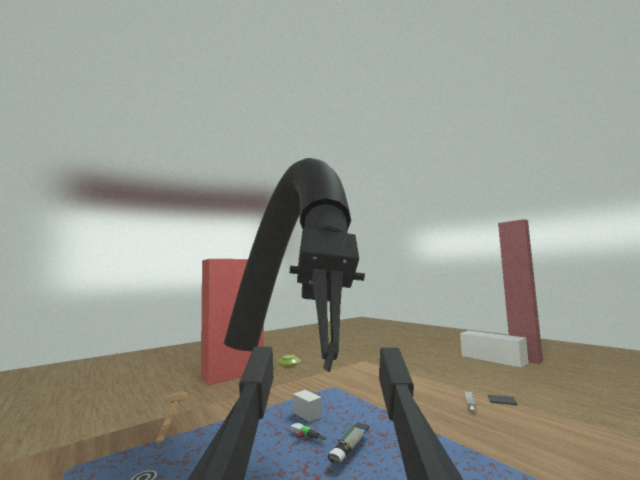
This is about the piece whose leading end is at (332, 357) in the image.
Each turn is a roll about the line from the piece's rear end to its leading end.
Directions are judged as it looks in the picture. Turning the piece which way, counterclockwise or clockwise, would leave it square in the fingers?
counterclockwise
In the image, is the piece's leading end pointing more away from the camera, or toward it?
toward
